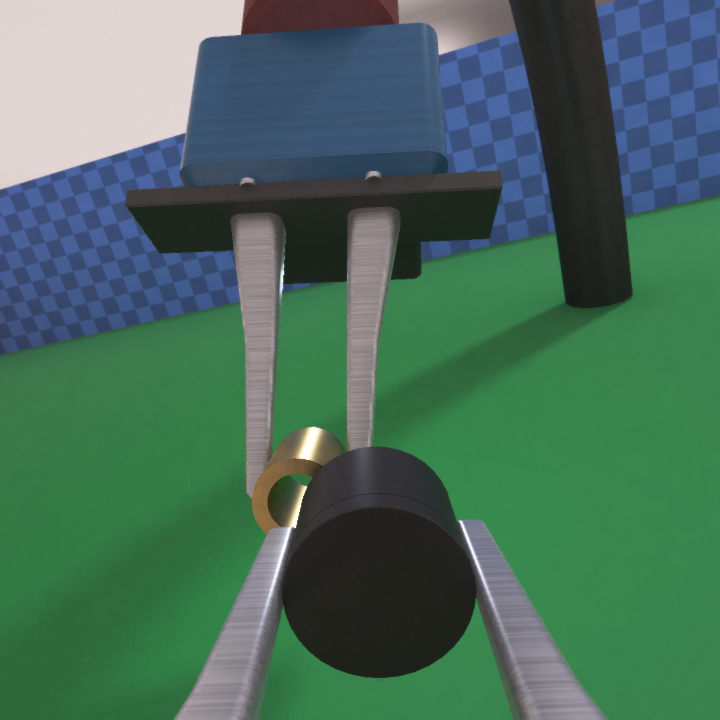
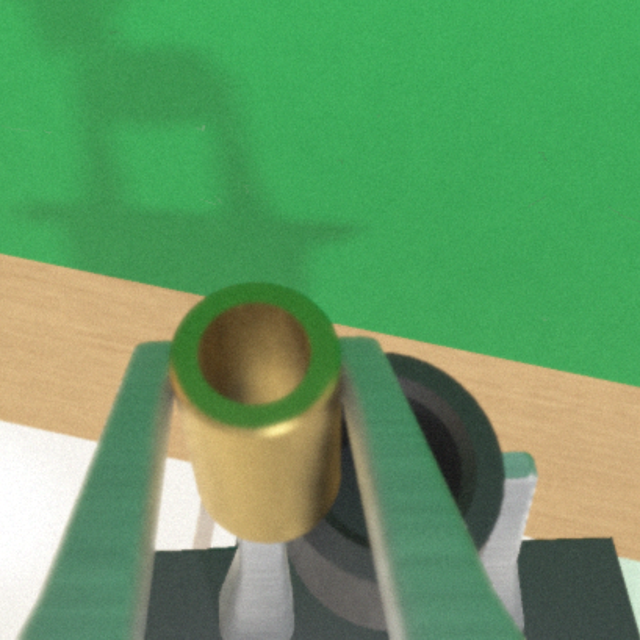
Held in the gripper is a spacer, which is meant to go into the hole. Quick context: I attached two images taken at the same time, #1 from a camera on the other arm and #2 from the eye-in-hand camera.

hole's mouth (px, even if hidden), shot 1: (375, 518)
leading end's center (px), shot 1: (297, 502)
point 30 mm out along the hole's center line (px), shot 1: (373, 458)
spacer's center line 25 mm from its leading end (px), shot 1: (310, 465)
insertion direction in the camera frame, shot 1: [-0.01, 0.21, -0.98]
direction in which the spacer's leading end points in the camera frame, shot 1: [-0.02, 0.11, -0.99]
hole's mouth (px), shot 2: (387, 458)
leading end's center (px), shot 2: (267, 466)
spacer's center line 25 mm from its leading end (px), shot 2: (254, 359)
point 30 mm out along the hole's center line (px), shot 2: (400, 353)
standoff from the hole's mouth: 3.9 mm
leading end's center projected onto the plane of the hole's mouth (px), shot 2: (268, 477)
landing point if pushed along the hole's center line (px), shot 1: (295, 512)
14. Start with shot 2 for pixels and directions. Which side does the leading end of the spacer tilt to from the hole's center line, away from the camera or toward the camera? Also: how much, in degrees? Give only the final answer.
toward, 6°
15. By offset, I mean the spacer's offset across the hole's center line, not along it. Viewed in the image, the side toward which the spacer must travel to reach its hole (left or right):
Right
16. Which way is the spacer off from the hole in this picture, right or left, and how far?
Left, 15.2 mm
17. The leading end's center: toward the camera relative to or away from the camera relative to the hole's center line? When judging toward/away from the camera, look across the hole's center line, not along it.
toward
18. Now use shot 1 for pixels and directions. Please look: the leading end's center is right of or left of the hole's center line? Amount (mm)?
left, 15.5 mm
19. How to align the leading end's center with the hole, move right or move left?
right
